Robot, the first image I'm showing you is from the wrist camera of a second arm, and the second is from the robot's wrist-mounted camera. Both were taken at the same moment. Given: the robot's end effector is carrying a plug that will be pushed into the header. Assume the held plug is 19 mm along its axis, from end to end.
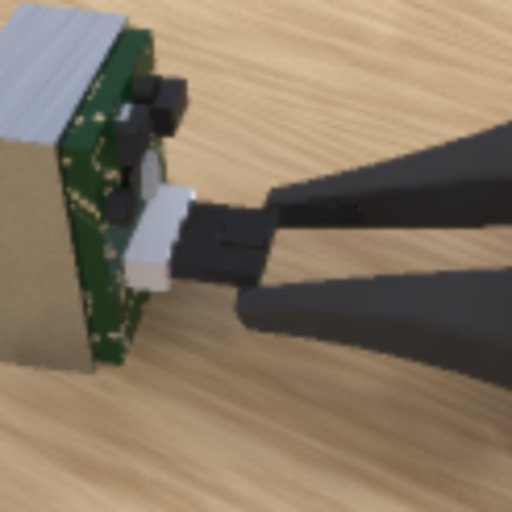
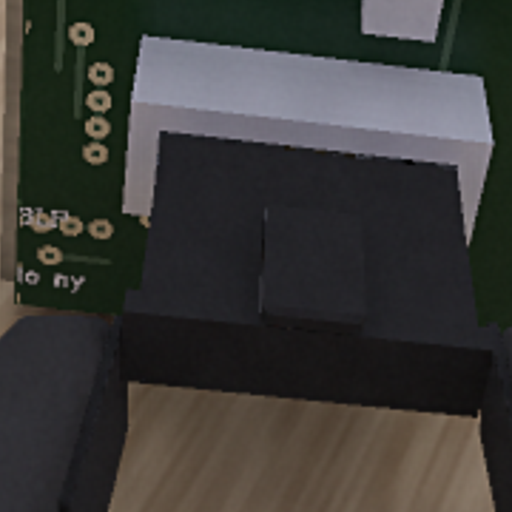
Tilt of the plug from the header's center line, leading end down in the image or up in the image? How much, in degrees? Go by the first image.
0 degrees
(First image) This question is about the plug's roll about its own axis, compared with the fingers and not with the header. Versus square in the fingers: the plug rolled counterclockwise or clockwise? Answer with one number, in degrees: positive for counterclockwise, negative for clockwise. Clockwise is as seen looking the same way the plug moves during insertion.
-7
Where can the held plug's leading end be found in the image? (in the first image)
(181, 238)
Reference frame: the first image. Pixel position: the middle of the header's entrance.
(181, 238)
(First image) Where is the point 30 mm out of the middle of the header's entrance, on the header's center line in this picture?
(319, 255)
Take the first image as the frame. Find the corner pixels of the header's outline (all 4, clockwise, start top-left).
(192, 200), (193, 215), (169, 279), (167, 263)
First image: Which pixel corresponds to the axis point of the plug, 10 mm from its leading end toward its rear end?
(227, 244)
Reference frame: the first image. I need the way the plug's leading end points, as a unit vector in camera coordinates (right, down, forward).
[-0.99, -0.11, 0.06]
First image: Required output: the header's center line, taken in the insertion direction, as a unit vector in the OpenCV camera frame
[-0.99, -0.11, 0.06]
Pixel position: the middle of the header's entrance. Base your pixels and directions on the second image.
(304, 178)
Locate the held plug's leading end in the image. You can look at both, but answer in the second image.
(305, 179)
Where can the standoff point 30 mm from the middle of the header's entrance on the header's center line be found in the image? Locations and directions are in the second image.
(303, 509)
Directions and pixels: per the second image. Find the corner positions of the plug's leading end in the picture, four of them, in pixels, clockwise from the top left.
(161, 133), (456, 167), (443, 224), (155, 192)
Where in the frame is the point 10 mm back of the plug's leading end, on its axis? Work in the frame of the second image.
(305, 272)
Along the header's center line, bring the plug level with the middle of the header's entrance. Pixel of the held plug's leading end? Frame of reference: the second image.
(305, 178)
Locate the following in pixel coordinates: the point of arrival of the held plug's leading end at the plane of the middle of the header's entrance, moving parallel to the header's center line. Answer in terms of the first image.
(181, 238)
